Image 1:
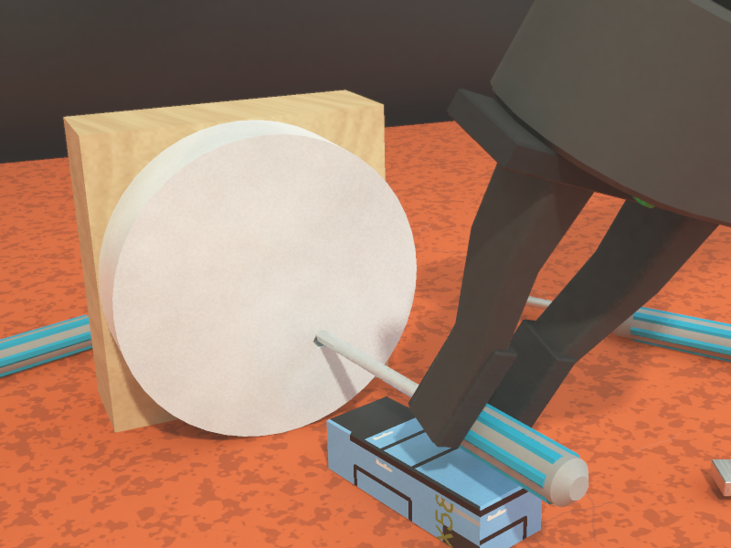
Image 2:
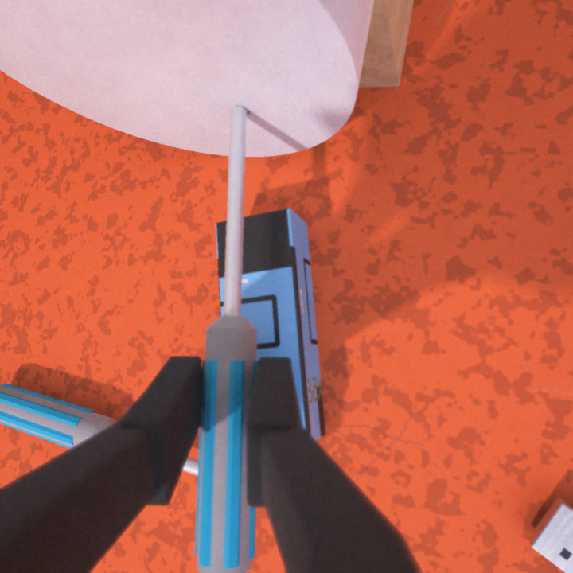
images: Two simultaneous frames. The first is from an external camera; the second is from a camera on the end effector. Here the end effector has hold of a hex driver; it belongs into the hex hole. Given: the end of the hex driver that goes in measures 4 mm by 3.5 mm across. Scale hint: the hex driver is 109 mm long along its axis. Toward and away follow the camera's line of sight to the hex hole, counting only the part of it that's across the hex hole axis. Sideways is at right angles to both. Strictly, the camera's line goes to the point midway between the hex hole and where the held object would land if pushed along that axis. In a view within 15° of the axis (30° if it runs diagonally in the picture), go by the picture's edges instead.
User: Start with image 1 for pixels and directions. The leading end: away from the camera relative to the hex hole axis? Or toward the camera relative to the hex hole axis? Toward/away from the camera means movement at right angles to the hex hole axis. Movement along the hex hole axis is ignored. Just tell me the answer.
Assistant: Toward

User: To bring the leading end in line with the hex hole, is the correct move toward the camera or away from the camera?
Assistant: Away

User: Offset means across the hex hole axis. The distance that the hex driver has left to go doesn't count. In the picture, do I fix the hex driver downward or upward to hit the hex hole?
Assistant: Fix it downward in the picture.

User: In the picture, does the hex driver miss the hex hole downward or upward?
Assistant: It misses upward in the picture.

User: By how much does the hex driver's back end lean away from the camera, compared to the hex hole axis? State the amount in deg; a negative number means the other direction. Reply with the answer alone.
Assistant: 6.4

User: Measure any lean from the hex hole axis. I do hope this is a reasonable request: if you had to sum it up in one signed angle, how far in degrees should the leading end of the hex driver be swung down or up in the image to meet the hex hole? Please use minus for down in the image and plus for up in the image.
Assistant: +8.6°

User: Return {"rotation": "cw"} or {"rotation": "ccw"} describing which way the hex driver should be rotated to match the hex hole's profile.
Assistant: {"rotation": "ccw"}
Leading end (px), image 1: [321, 335]
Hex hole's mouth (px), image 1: [320, 340]
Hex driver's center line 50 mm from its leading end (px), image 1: [419, 394]
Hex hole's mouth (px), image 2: [241, 111]
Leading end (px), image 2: [238, 109]
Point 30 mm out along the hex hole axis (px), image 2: [218, 225]
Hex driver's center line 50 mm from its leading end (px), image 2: [232, 307]
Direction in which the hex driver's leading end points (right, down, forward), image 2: [0.01, -0.99, 0.15]
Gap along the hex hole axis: 0.4 mm
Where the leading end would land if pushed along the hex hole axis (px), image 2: [238, 107]
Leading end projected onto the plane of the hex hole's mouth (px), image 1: [320, 335]
